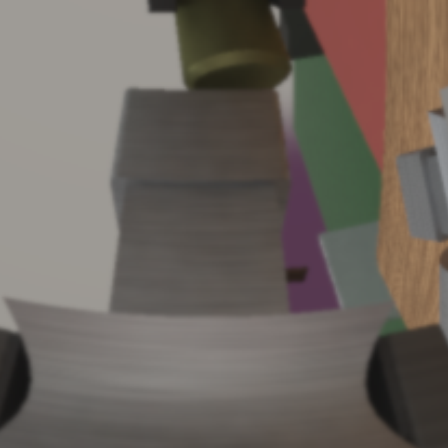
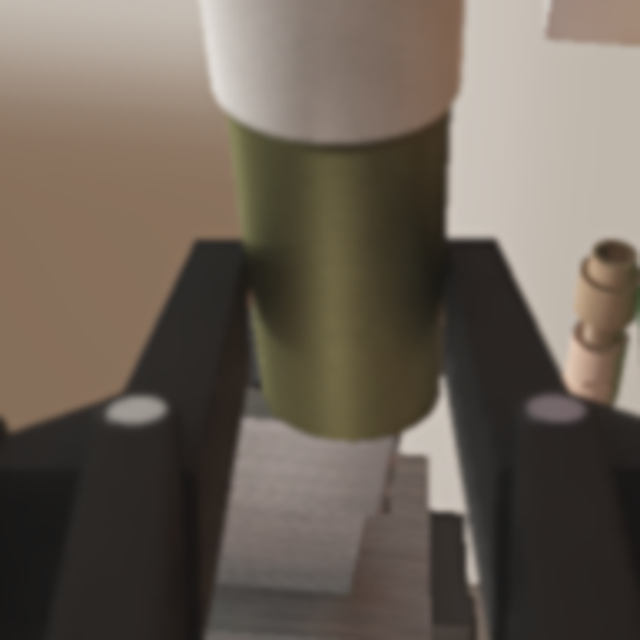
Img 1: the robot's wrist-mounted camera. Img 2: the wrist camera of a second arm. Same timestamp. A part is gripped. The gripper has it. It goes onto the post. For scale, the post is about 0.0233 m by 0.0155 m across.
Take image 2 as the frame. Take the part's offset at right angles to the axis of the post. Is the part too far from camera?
Yes
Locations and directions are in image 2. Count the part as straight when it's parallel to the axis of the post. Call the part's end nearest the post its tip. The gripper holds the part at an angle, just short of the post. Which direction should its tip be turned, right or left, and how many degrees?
Left, 7 degrees
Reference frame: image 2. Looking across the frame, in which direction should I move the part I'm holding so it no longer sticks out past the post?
To the right.
